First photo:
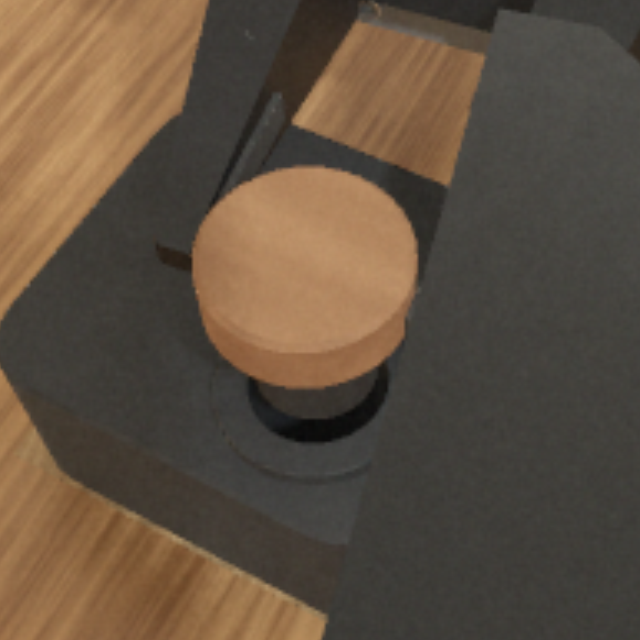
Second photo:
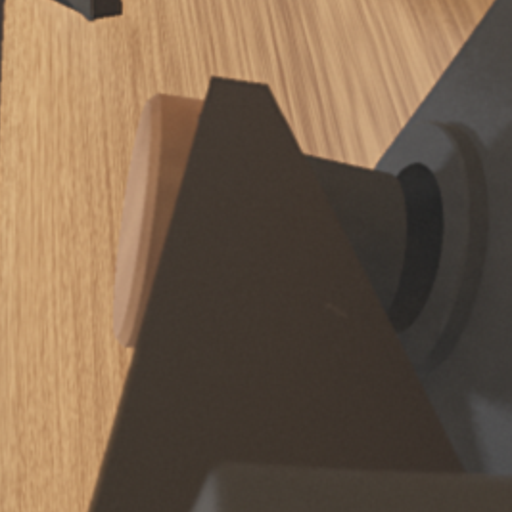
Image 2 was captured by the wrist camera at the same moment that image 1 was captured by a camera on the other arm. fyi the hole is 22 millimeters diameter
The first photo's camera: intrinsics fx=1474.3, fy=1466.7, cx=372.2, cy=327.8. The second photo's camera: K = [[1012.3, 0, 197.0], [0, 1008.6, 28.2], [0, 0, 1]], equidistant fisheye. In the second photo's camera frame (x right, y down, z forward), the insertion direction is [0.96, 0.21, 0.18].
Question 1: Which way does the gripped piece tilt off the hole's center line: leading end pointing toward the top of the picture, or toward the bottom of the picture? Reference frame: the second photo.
up

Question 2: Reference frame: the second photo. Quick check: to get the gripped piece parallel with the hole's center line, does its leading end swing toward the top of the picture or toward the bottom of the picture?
down

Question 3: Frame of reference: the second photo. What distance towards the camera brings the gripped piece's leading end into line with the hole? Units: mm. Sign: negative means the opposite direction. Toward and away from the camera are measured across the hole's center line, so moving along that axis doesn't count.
-0.7

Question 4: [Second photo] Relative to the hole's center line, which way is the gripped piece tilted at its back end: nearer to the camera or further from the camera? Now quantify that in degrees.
further, 4°
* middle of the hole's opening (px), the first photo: (318, 381)
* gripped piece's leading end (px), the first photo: (316, 364)
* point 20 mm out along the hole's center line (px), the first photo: (300, 309)
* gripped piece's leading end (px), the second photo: (378, 248)
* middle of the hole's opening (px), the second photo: (402, 248)
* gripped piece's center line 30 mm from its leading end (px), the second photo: (136, 219)
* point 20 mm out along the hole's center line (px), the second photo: (251, 224)
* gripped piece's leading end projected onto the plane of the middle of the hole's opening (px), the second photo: (404, 252)
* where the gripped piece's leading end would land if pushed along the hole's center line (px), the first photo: (318, 376)

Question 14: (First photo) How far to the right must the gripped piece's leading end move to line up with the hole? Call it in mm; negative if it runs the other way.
-0.3

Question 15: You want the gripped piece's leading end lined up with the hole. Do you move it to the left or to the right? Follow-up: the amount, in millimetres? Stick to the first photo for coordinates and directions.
left, 0.3 mm
